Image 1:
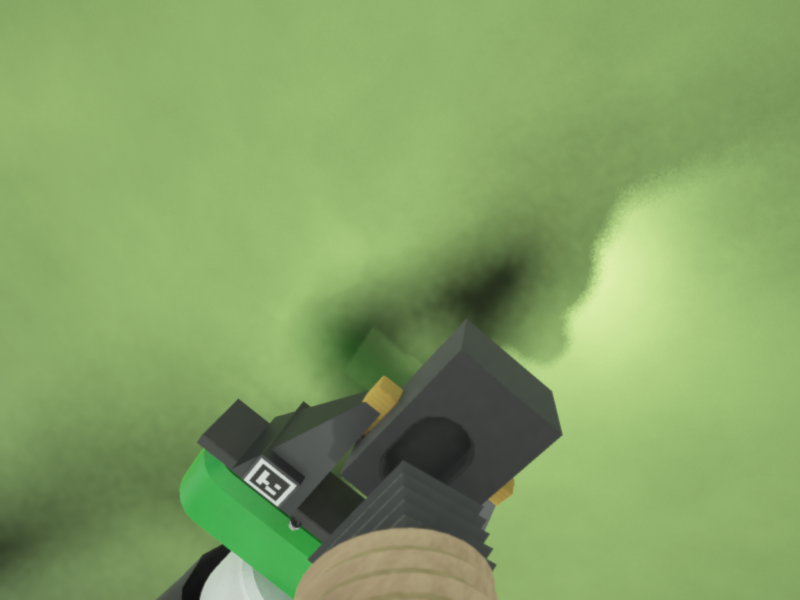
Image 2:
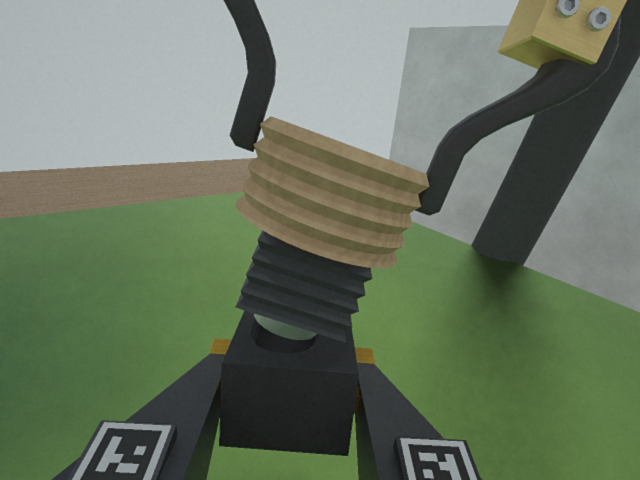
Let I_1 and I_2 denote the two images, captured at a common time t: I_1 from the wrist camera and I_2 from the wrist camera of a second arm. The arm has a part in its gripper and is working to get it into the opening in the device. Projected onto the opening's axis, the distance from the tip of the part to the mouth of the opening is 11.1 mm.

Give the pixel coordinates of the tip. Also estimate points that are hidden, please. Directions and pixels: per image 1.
(393, 511)
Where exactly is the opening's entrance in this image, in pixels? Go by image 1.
(425, 460)
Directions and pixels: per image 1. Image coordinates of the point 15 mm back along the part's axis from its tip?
(393, 558)
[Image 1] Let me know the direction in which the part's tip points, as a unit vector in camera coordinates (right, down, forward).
[-0.02, -0.41, 0.91]
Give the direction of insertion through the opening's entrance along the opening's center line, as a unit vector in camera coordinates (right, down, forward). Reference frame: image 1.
[0.18, -0.27, 0.95]
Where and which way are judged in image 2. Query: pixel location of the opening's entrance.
(286, 326)
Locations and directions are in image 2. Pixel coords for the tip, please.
(286, 312)
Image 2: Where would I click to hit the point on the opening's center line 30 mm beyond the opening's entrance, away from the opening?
(292, 238)
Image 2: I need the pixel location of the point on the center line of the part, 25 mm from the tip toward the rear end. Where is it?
(315, 233)
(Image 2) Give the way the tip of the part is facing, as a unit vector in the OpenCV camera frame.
[-0.34, 0.91, 0.23]
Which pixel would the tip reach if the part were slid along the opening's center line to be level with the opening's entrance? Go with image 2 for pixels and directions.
(284, 346)
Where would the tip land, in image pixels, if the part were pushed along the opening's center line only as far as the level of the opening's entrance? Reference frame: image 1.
(400, 486)
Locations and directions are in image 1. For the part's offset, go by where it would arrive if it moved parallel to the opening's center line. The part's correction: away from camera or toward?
Toward the camera.
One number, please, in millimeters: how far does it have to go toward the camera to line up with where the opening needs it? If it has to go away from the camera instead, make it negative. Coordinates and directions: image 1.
+11.8 mm
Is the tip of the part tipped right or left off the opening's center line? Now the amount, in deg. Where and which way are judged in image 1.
13° left
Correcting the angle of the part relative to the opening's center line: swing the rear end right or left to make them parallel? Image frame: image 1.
left
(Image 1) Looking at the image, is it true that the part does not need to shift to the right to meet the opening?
No
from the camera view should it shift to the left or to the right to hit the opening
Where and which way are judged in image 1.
to the right
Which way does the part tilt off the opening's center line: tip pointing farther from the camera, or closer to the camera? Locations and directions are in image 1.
closer
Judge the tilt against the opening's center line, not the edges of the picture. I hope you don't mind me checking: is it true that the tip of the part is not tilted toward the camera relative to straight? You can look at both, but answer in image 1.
No
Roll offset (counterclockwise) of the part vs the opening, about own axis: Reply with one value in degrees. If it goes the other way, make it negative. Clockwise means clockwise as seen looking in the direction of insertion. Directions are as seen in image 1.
1
